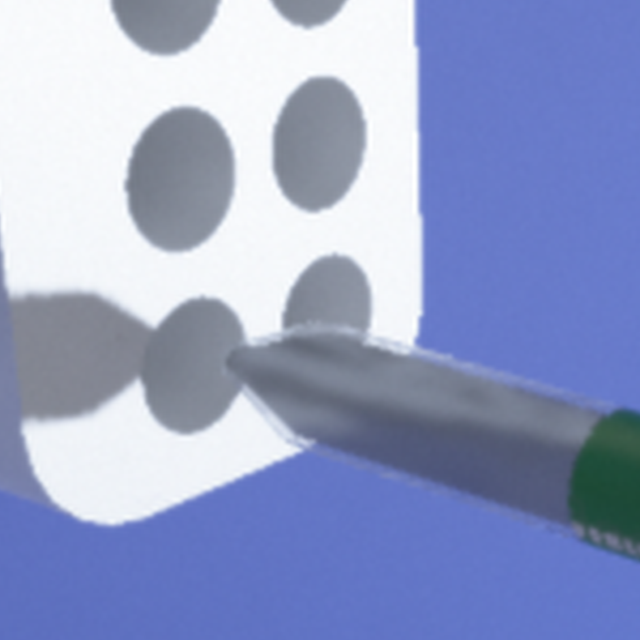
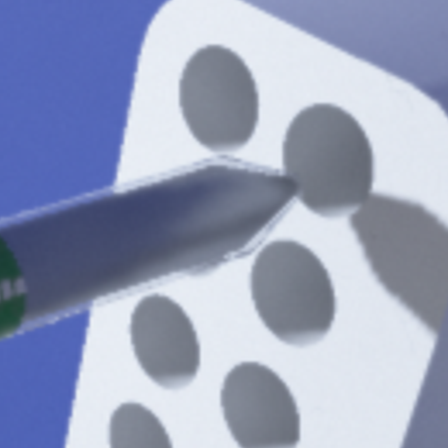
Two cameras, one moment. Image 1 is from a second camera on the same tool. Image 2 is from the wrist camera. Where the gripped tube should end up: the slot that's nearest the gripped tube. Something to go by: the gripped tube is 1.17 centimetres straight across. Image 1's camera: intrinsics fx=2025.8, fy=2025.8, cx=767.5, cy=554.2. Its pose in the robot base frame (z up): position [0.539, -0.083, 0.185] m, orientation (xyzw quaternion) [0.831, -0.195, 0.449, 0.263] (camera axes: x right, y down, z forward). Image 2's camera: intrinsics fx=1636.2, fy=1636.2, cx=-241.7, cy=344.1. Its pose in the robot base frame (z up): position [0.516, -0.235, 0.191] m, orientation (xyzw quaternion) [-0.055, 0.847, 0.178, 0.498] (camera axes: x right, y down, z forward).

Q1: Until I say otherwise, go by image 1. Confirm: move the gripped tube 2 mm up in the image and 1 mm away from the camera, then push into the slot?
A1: No. That move goes the wrong way. Shift the gripped tube 2 mm down in the image and 1 mm away from the camera. Then slide it straight in.
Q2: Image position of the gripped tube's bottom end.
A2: x=231, y=358
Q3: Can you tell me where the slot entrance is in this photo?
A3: x=196, y=365
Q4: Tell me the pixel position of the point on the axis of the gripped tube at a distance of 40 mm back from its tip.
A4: x=568, y=464
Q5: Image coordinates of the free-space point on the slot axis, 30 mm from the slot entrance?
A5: x=441, y=440
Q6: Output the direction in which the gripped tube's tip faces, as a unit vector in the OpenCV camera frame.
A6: [-0.83, -0.27, 0.48]
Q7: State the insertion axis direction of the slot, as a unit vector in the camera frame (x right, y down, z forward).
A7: [-0.85, -0.26, 0.46]
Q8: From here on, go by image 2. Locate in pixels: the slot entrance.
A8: x=327, y=161
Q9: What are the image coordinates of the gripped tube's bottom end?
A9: x=294, y=186
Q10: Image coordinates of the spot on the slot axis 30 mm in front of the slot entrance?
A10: x=128, y=216
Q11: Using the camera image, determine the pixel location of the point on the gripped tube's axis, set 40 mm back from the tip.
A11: x=23, y=271
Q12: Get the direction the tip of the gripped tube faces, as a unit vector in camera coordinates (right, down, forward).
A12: [0.85, -0.27, 0.46]
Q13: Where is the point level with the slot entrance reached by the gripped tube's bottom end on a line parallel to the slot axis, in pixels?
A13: x=325, y=177
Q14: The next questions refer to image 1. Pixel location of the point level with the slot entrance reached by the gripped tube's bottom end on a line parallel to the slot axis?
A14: x=192, y=347
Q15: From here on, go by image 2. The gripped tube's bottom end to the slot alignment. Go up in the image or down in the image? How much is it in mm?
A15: up, 2 mm
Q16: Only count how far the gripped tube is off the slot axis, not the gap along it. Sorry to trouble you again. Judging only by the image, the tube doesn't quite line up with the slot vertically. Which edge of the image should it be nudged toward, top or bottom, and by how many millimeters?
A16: Top, 2 mm
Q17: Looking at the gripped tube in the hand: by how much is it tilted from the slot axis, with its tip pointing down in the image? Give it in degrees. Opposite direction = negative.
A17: -1.3
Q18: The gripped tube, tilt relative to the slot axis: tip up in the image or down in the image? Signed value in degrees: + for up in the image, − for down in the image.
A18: 1.3
